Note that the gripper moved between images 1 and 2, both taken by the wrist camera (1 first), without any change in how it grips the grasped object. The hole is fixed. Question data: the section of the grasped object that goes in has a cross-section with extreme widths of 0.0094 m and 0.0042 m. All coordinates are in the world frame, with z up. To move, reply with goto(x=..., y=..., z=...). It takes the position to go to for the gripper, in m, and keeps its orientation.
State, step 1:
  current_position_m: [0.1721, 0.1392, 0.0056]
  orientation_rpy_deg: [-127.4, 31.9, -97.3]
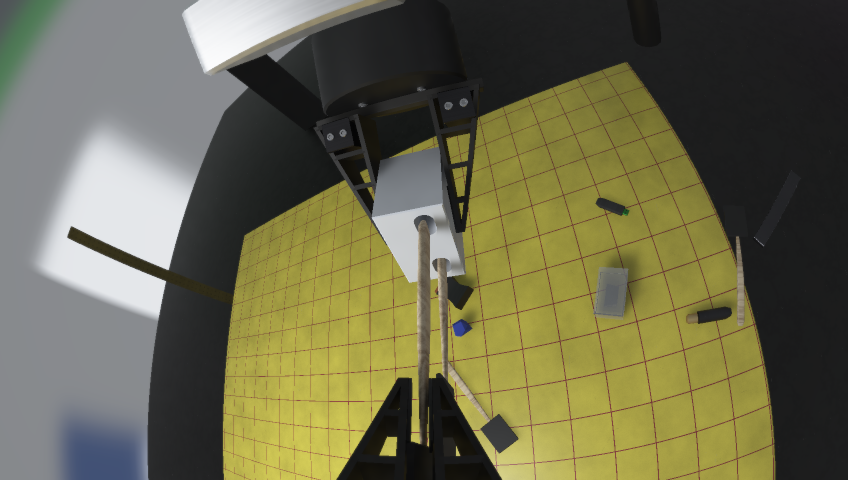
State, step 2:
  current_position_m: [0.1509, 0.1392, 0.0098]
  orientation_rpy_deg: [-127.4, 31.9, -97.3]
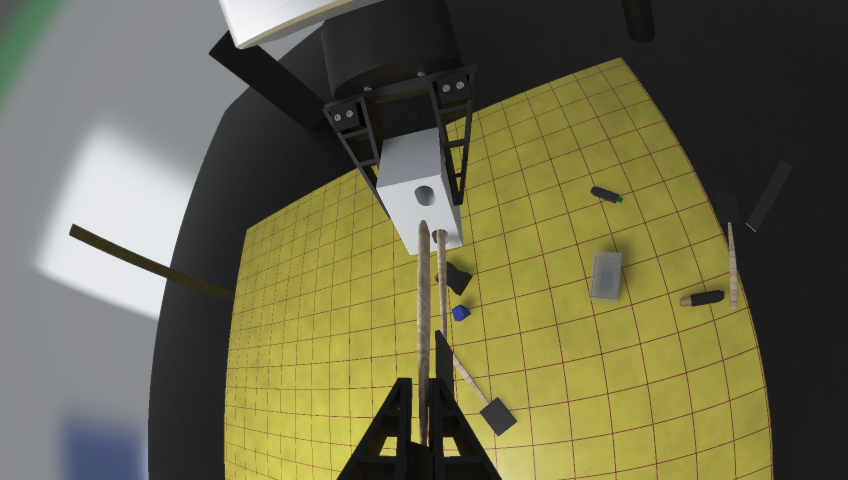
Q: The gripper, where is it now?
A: [0.1509, 0.1392, 0.0098]
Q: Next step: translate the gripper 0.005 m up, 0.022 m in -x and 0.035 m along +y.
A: goto(x=0.1289, y=0.1742, z=0.0148)
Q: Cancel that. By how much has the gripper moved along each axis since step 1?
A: [-0.0212, 0.0000, 0.0042]
